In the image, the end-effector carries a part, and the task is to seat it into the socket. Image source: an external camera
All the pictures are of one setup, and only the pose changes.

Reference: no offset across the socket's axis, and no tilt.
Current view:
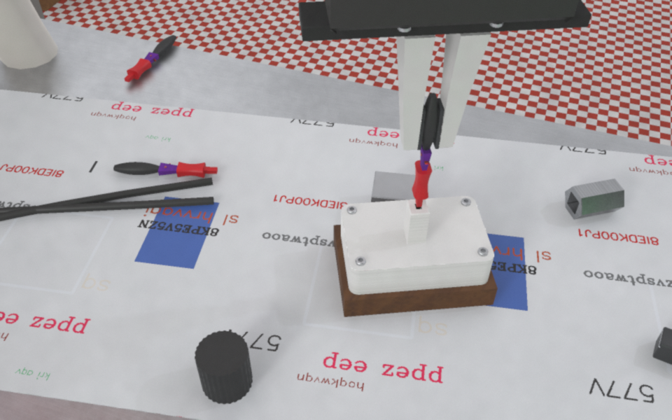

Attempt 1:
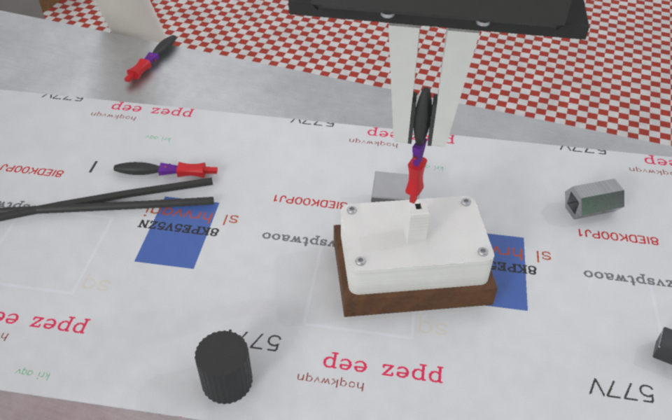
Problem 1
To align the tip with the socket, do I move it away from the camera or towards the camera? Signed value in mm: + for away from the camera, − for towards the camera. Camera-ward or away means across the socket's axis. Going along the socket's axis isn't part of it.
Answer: 2.2
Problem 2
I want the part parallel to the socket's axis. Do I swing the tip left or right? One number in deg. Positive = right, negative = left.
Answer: 0
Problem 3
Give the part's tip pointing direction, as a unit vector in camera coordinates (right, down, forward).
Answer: [0.00, 0.70, 0.71]
